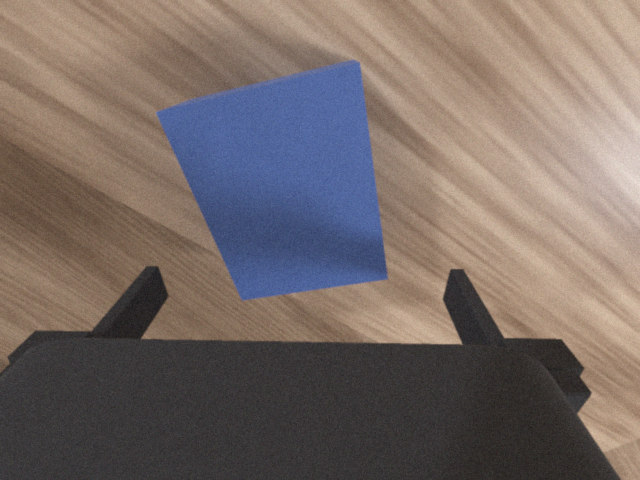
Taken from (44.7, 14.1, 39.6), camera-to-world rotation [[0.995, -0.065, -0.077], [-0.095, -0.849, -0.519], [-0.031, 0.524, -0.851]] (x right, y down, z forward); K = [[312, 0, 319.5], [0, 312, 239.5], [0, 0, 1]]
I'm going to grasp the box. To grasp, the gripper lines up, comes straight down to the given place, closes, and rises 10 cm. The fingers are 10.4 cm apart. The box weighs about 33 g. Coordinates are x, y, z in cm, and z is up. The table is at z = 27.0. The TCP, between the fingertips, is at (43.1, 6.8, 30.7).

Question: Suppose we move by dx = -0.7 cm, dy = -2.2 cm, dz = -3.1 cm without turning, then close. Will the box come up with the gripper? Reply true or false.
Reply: false
